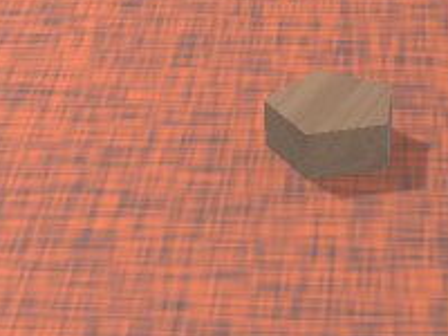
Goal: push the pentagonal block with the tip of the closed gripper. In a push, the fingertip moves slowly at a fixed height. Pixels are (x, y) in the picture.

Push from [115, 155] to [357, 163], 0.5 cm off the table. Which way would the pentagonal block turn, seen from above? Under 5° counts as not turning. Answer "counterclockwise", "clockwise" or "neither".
counterclockwise

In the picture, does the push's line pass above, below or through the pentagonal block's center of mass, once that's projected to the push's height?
Below it
